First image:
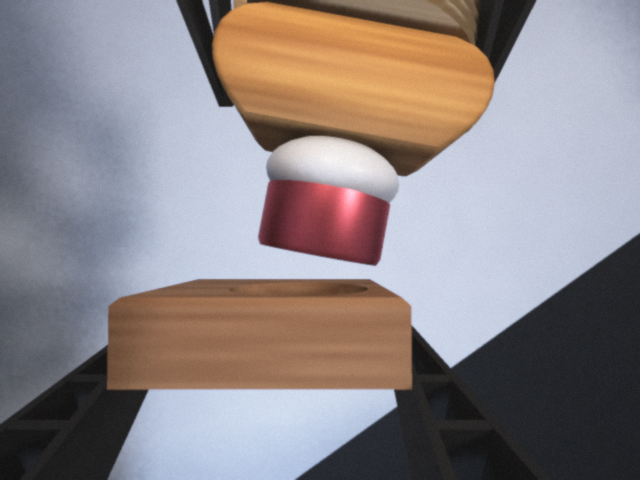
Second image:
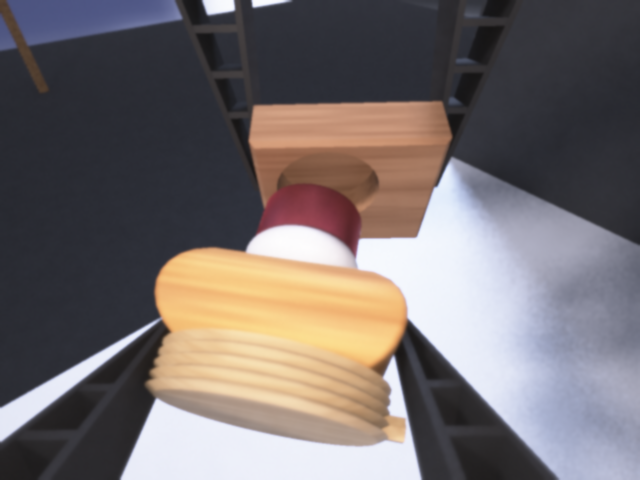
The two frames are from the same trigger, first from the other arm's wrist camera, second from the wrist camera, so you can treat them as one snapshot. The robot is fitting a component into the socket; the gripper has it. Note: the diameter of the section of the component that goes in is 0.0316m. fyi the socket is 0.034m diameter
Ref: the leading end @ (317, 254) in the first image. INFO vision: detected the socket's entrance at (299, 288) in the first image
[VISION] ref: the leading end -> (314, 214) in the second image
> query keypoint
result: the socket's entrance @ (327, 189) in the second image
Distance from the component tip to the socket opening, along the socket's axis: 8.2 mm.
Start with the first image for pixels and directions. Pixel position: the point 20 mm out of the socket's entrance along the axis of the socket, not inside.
(299, 207)

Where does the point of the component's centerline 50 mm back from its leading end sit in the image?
(353, 64)

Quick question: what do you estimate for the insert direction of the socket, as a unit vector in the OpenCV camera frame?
[0.00, 1.00, -0.03]

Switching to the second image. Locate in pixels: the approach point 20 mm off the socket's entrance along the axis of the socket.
(329, 239)

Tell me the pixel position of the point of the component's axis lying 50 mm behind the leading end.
(278, 367)

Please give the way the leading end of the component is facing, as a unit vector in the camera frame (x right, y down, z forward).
[0.18, -0.82, 0.54]

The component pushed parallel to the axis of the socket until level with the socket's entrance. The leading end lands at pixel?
(314, 195)

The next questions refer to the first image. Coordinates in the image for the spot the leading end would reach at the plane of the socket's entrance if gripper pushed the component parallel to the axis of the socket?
(317, 287)

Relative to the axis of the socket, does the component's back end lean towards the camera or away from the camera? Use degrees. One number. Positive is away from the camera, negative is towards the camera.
-1

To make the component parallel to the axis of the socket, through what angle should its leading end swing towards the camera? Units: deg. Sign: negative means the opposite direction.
1

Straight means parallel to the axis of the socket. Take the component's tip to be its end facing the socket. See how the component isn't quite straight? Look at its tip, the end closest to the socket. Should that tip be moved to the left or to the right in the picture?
Right

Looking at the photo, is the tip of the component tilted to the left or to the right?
To the left.

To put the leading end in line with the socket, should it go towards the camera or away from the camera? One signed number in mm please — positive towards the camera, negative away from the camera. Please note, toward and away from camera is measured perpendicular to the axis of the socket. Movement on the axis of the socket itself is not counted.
3

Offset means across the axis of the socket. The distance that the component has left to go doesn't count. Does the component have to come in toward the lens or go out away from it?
in

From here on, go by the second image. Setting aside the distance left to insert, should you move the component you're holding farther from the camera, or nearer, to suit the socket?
Nearer

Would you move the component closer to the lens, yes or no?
Yes
